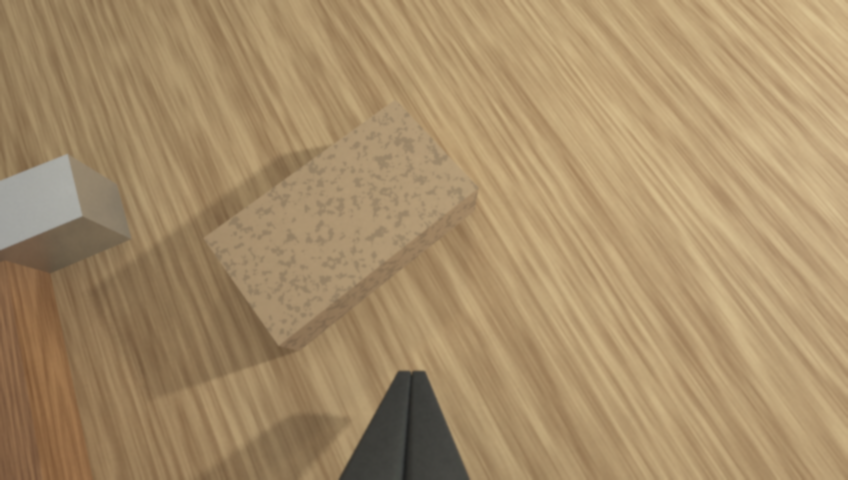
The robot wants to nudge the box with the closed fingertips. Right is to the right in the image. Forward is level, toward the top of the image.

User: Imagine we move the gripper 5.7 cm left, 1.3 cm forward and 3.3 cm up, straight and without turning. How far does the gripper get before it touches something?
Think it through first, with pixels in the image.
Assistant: Path of the gripper's tip: [412, 379] to [185, 326]
Height above the table: 1.5 cm to 4.8 cm
Nothing is in the way.
Answer: All the way
